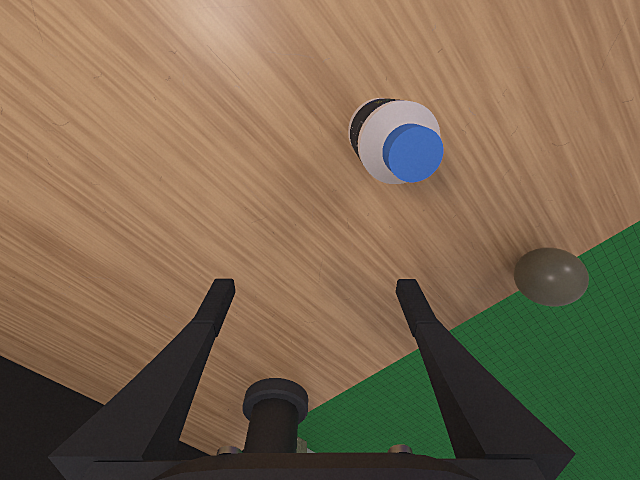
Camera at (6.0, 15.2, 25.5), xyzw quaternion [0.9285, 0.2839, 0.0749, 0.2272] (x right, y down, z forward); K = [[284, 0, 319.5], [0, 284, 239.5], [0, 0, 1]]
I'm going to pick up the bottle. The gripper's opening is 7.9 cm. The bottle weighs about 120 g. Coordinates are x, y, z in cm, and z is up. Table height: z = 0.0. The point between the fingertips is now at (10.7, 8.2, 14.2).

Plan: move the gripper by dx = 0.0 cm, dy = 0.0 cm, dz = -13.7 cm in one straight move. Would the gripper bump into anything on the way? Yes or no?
No

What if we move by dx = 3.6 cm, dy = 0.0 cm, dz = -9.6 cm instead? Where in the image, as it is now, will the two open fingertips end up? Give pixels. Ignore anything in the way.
(304, 234) and (399, 234)

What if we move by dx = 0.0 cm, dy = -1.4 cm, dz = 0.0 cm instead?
(223, 303) and (378, 303)

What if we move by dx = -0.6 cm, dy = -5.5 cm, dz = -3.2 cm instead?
(202, 307) and (322, 307)

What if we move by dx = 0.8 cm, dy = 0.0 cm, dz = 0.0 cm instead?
(250, 293) and (408, 293)
